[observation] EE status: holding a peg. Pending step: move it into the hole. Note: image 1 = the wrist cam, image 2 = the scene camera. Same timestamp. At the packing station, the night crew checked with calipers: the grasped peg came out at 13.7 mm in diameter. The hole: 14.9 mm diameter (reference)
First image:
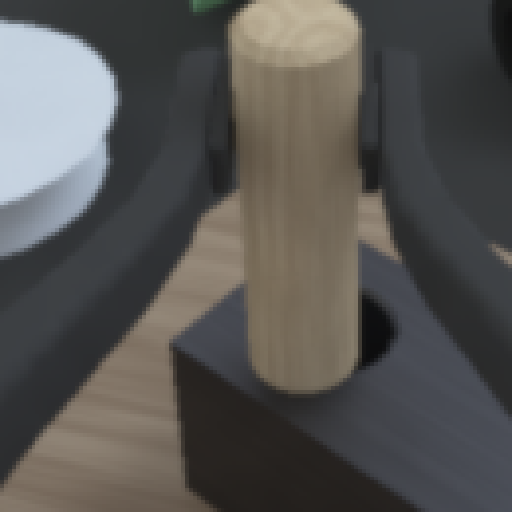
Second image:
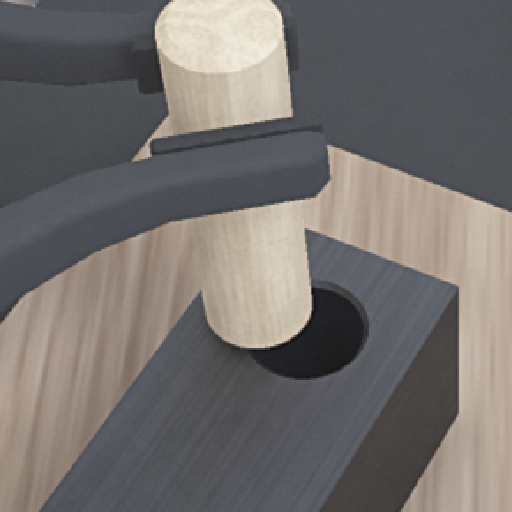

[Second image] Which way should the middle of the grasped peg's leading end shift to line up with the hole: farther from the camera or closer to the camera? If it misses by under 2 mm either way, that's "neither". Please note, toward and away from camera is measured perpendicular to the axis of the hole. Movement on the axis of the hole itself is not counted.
Closer
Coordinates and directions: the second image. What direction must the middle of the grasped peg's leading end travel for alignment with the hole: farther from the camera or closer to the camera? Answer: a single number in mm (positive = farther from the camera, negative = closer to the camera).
-3.5
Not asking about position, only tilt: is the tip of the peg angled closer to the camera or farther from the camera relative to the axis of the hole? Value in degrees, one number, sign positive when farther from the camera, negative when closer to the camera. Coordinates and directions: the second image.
0
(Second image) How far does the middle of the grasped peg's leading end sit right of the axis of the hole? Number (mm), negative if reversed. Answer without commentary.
-5.7
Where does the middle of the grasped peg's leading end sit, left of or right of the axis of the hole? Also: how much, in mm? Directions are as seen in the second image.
Left, 5.7 mm
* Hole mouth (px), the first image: x=336, y=326
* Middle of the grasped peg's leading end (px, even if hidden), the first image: x=304, y=357
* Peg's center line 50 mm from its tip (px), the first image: x=294, y=27
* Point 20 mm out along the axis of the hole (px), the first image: x=335, y=209
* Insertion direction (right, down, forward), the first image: [0.00, 0.83, 0.56]
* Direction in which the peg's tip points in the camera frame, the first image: [0.00, 0.83, 0.56]
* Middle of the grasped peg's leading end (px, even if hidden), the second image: x=259, y=311
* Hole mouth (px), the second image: x=306, y=328
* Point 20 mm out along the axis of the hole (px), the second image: x=295, y=227
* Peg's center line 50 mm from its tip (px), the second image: x=218, y=26
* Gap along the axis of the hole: 0.2 mm
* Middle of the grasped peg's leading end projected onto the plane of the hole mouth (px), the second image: x=259, y=312
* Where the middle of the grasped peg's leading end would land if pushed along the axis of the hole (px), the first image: x=304, y=357
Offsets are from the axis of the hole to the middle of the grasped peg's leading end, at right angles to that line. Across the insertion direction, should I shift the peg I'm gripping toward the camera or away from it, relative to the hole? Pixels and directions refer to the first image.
I should shift it away from the camera.
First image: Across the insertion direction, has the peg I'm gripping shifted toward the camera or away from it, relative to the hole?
It has shifted toward the camera.
